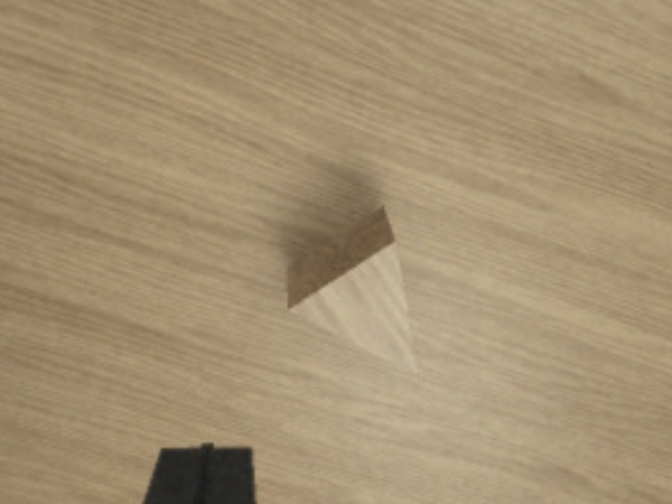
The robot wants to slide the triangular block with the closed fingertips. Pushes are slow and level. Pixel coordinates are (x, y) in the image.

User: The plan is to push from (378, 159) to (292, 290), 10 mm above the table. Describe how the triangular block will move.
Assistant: It slides, and turns counterclockwise by about 20° (seen from above).
